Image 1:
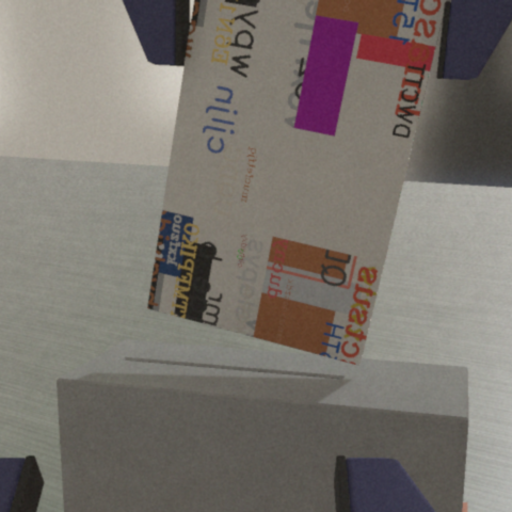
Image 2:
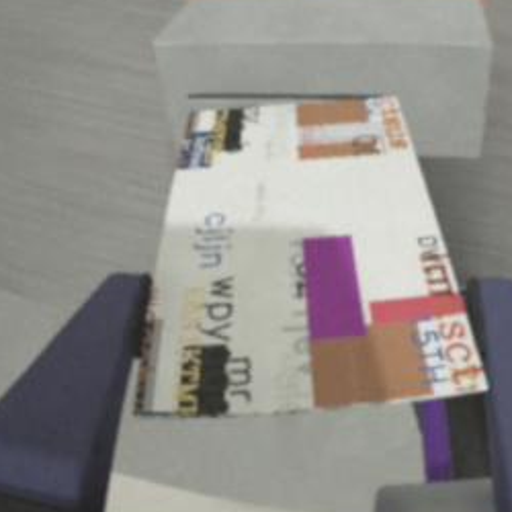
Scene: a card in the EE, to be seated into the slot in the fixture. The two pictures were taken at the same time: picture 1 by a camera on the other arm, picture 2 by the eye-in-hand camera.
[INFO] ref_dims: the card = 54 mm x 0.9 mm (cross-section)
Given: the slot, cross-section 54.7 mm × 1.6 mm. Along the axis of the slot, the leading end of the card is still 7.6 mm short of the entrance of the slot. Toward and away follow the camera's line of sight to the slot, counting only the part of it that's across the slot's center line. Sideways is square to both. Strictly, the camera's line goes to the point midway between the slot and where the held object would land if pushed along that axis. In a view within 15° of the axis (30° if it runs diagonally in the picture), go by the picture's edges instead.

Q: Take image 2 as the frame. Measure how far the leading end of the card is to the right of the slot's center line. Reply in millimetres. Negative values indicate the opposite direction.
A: 3.5
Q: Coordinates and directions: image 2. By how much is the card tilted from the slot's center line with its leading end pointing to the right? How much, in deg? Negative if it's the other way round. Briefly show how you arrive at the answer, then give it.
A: Leading end at (292, 105)
50 mm back along its center line: (298, 242)
If it were straight, that would be at (249, 242)
The difference has a component of 45.8 px to the right
At about 5.26 px/mm, that's 45.8 / 5.26 = 8.7 mm
Its tail end leans asin(8.7 / 50) = 10° that way, so its leading end points to the left
So: -10
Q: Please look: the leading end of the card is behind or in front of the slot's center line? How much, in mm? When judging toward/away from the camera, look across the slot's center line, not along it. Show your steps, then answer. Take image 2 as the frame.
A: Image 2: leading end at (292, 105), slot at (281, 98)
Image 1: leading end at (250, 336), slot at (229, 367)
Let g be the gap along the axis, d the offset away from image 2's camera, and s the offset to the right in image 2
s ≈ 3.5 mm
In image 2 it looks 0.7 mm out along the axis: 0.54 g + 0.84 d - 0.02 s = 0.7
In image 1 it looks 7.5 mm out along the axis: 0.95 g - 0.23 d - 0.19 s = 7.5
Solving: g = 7.6 mm, d = -4.0 mm
So: In front, 4.0 mm
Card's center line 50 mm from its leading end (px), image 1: (291, 125)
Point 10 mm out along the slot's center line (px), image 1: (228, 327)
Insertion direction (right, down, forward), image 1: [-0.01, 0.98, 0.22]
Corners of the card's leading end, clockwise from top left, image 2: (195, 111), (390, 96), (390, 99), (195, 114)
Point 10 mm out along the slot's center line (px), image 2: (274, 117)
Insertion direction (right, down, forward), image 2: [0.06, -0.60, 0.80]
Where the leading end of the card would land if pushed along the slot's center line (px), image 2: (297, 90)
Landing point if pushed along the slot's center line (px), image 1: (250, 366)
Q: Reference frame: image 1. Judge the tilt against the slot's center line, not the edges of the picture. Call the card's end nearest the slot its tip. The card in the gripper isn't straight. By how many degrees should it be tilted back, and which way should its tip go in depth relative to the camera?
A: 3°, tip toward the camera
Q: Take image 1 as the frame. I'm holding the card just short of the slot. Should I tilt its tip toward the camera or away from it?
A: Toward the camera.
